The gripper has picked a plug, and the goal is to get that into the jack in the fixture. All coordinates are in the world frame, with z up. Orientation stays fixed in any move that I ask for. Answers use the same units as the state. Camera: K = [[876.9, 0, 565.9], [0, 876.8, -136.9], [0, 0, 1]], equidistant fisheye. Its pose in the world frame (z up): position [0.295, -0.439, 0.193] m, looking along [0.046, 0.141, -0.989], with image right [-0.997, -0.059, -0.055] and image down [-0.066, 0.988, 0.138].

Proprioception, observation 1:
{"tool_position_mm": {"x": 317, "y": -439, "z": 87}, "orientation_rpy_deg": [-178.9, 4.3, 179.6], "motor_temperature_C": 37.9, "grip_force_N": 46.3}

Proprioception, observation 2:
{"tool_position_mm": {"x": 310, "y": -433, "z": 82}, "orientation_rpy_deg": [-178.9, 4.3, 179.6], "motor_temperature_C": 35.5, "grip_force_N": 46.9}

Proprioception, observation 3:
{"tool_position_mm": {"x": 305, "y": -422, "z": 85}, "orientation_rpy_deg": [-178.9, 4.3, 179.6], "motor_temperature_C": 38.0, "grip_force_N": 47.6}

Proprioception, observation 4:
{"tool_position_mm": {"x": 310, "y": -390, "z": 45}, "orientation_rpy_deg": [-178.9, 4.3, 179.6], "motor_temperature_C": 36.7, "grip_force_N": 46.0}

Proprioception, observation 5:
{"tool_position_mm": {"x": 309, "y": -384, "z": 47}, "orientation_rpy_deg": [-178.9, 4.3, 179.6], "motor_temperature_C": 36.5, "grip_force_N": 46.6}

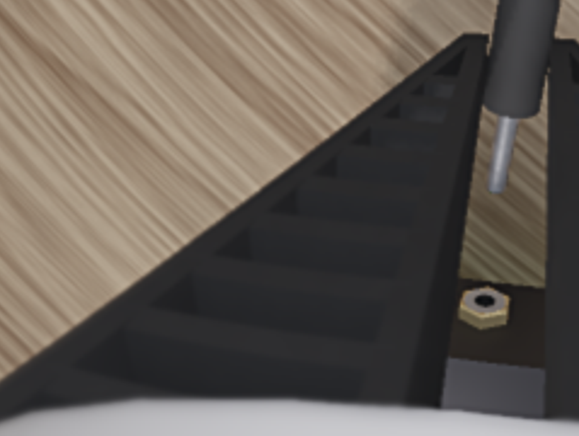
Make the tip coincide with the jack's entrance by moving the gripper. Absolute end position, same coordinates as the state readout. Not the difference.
{"x": 310, "y": -360, "z": 49}
